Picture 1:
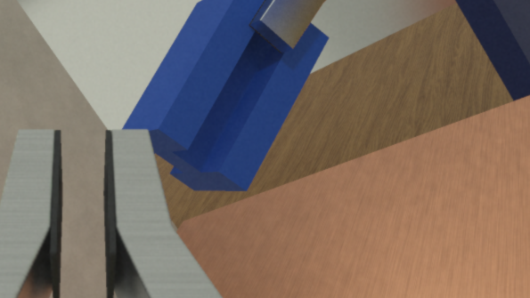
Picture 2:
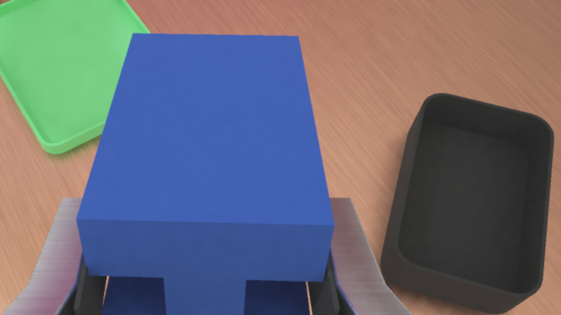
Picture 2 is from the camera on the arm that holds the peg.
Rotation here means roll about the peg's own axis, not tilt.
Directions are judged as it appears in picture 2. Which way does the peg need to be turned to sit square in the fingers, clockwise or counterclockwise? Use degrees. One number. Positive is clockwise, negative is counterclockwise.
-0.1
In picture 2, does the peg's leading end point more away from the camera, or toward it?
away
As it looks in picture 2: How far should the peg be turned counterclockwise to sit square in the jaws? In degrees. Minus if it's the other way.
0.1
